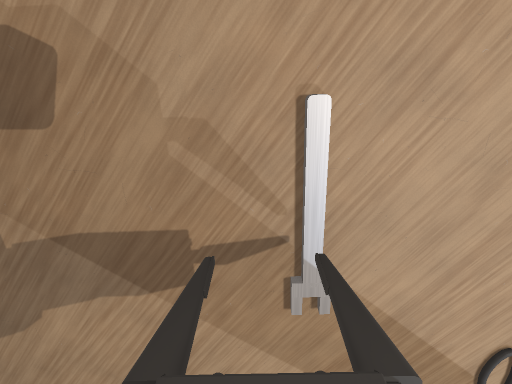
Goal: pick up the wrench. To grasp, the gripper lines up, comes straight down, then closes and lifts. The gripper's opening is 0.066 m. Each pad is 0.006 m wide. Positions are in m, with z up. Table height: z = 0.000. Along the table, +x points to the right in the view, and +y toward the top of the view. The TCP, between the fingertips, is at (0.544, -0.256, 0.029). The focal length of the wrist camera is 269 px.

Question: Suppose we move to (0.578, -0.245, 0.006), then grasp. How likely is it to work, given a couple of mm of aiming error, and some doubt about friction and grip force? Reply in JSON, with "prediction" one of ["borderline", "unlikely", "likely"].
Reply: {"prediction": "likely"}
